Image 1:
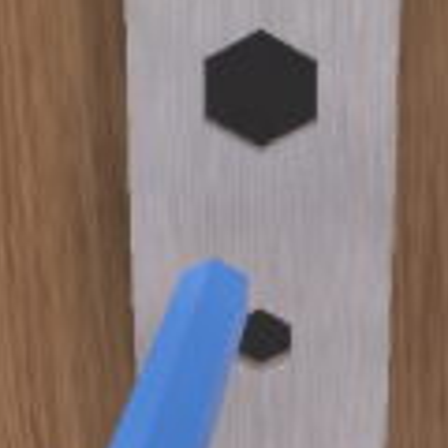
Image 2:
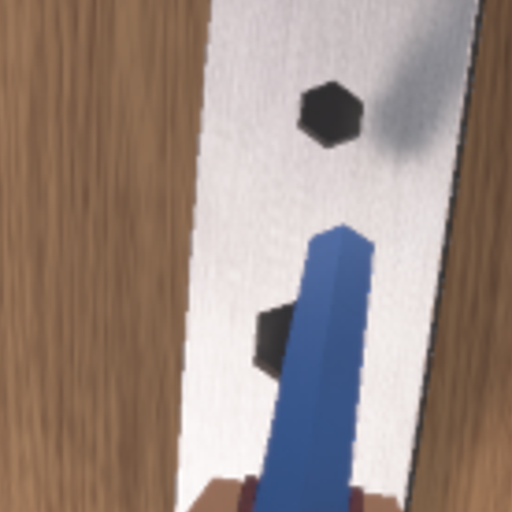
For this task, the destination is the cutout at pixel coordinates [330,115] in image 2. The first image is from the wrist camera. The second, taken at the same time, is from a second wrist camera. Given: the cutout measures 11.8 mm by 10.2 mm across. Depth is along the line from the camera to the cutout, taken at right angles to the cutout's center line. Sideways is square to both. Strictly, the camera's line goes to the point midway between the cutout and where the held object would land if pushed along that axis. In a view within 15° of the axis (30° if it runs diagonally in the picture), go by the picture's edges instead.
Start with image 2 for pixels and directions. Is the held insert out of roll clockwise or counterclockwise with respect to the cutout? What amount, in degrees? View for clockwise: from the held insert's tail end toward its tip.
counterclockwise, 2°
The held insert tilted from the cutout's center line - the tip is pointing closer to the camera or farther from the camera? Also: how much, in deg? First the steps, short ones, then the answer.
If it were straight, the held insert would be seen about 26° from end-on
It's seen about 25° from end-on
Its tail end leans 26 - 25 = 1° closer to the camera, so its tip points farther from the camera
So: farther, 1°
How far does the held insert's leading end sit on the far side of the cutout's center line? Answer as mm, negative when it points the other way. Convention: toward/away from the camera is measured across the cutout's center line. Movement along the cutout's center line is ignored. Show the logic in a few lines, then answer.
Image 2: tip at (340, 257), cutout at (330, 115)
Image 1: tip at (215, 292), cutout at (260, 340)
Let g be the gap along the axis, d the offset away from image 2's camera, and s the offset to the right in image 2
s ≈ 9.9 mm
In image 2 it looks 18.5 mm out along the axis: 0.36 g + 0.93 d - 0.06 s = 18.5
In image 1 it looks -6.6 mm out along the axis: 0.46 g - 0.87 d - 0.17 s = -6.6
Solving: g = 16.2 mm, d = 14.2 mm
So: 14.2
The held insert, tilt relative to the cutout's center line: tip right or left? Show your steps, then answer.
Tip at (340, 257)
50 mm back along its center line: (314, 431)
If it were straight, that would be at (278, 431)
The difference has a component of 33.1 px right
At about 8.52 px/mm, that's 33.1 / 8.52 = 3.9 mm
Its tail end leans asin(3.9 / 50) = 4° that way, so its tip points left
So: left
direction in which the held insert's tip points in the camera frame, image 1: [0.08, -0.18, 0.98]
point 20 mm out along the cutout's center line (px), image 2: (308, 159)
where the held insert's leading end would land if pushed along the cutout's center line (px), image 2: (356, 215)
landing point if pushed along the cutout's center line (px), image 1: (222, 248)
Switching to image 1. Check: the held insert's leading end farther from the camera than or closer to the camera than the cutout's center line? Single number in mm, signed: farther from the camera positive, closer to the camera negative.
-15.6
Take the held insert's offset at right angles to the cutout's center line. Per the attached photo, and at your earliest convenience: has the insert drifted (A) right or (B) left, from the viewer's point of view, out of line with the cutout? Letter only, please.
B
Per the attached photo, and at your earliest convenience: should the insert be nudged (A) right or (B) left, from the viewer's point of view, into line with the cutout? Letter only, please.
A
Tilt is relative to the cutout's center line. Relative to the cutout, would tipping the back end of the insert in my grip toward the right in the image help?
Yes
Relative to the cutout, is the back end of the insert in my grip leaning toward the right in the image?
No
